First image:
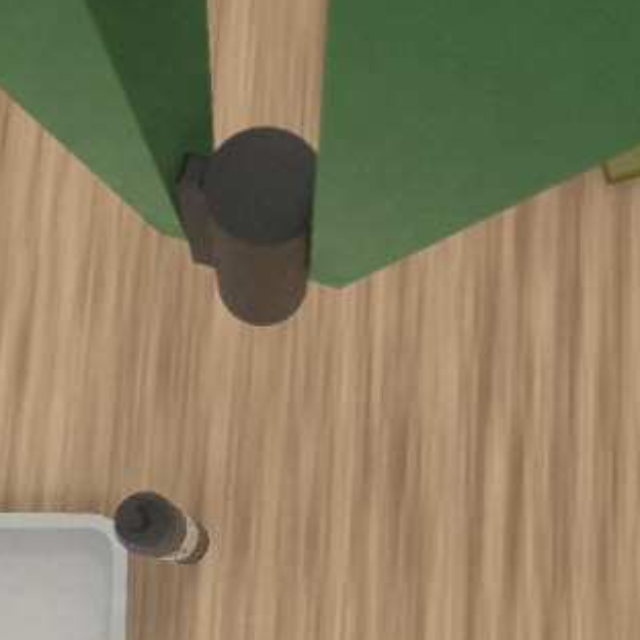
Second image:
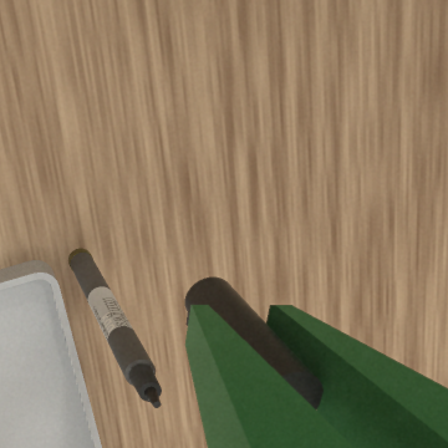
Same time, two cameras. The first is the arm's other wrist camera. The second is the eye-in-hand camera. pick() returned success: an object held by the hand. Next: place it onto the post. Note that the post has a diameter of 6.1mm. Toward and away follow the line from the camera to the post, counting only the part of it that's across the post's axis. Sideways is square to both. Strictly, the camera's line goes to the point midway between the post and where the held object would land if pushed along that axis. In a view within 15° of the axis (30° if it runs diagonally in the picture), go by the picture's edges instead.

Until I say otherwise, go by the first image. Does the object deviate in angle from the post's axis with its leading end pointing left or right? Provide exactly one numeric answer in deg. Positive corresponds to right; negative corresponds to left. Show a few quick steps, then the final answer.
Leading end at x=262, y=282
30 mm back along its center line: x=264, y=215
If it were straight, that would be at x=261, y=205
The difference has a component of 3.3 px right
At about 11.01 px/mm, that's 3.3 / 11.01 = 0.3 mm
Its rear end leans asin(0.3 / 30) = 1° that way, so its leading end points left
So: -1
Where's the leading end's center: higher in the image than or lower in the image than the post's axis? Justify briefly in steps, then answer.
Leading end at x=262, y=282, post at x=132, y=517
Gap along the axis ≈ 4.4 mm
Pushed straight on, it lands at x=262, y=290
Its miss has a component of 226.2 px up in the image
Scale that way ≈ 8.6 px/mm
Offset = 226.2 / 8.6 = 26.3 mm
So: higher
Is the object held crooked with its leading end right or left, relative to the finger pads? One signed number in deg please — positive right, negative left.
-1
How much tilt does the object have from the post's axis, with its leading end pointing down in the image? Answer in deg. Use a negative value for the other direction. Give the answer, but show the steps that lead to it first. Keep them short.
Leading end at x=262, y=282
30 mm back along its center line: x=264, y=215
If it were straight, that would be at x=261, y=205
The difference has a component of 9.9 px down in the image
At about 10.56 px/mm, that's 9.9 / 10.56 = 0.9 mm
Its rear end leans asin(0.9 / 30) = 2° that way, so its leading end points up in the image
So: -2
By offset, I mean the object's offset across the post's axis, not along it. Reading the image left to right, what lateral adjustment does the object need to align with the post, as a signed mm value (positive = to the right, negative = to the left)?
-14.9 mm
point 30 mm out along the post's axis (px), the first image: x=96, y=501
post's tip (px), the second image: x=157, y=404
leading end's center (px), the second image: x=208, y=298
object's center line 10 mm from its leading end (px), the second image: x=225, y=319
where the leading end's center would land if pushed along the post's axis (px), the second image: x=201, y=290
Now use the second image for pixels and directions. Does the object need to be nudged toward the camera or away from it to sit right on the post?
Away from it
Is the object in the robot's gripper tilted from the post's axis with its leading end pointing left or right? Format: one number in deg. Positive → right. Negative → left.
0
